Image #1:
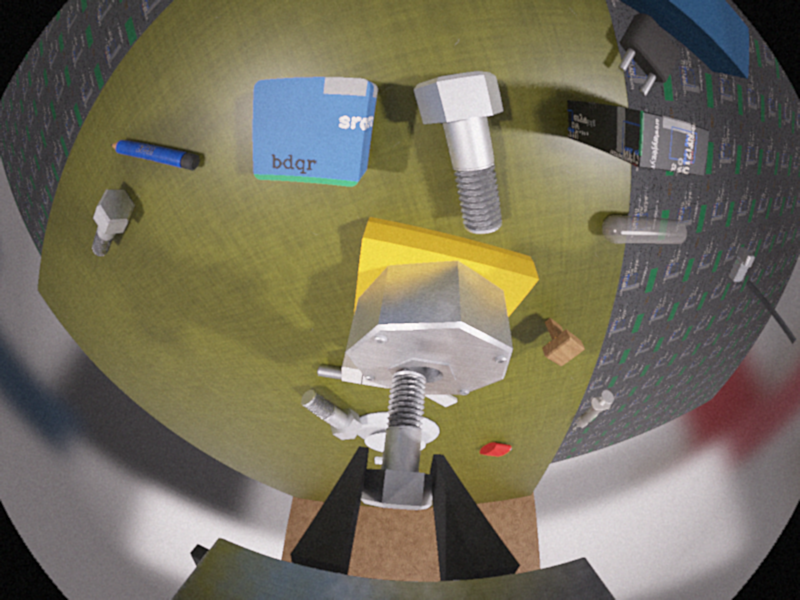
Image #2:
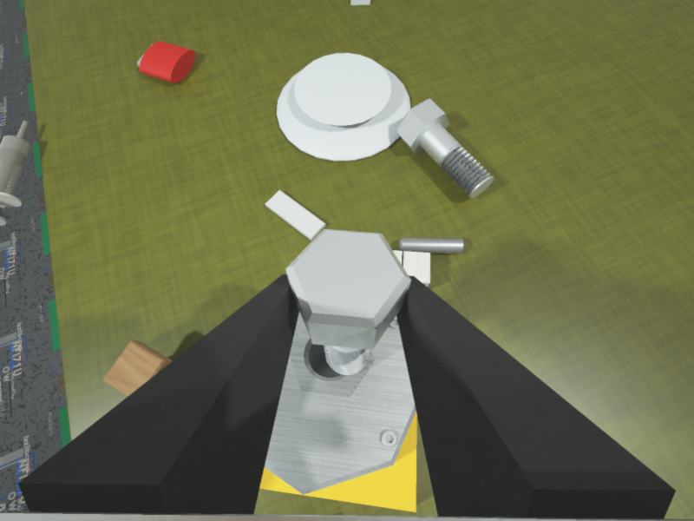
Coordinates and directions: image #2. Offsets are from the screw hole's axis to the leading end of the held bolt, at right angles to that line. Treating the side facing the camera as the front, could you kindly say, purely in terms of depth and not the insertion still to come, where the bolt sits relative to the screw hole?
In front of it
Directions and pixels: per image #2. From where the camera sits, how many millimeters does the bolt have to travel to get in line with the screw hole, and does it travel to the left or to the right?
7.7 mm, to the left
